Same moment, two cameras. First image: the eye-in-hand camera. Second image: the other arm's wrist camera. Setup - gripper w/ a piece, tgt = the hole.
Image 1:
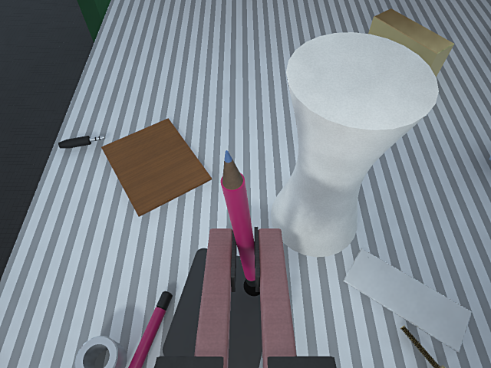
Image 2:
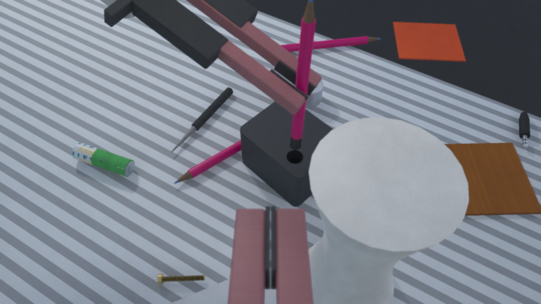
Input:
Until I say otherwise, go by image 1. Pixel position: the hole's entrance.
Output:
(253, 285)

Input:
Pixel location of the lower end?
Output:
(253, 280)

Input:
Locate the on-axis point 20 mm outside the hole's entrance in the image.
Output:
(254, 273)

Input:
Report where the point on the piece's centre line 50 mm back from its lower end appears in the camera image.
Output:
(246, 245)

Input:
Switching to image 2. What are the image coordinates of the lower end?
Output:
(295, 146)

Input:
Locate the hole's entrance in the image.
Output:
(294, 156)

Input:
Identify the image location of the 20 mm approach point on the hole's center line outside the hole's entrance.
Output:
(296, 140)

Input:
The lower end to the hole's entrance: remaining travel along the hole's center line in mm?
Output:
11.1 mm

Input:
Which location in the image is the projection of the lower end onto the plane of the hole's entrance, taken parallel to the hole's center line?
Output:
(294, 155)

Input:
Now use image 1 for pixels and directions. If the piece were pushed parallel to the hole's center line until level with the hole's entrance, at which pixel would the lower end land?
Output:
(252, 286)

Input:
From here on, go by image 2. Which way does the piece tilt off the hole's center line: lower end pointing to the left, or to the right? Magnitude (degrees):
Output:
Left, 1°

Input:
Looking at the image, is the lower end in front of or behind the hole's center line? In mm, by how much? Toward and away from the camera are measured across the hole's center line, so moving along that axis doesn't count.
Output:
Behind, 0.9 mm

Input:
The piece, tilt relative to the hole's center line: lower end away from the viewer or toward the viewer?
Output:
Toward

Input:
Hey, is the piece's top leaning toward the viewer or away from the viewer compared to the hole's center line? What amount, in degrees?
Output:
Away, 5°

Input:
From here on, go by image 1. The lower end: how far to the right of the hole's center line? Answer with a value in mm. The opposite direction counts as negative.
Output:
-0.6

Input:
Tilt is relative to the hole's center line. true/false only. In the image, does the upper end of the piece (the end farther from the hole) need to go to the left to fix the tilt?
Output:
false
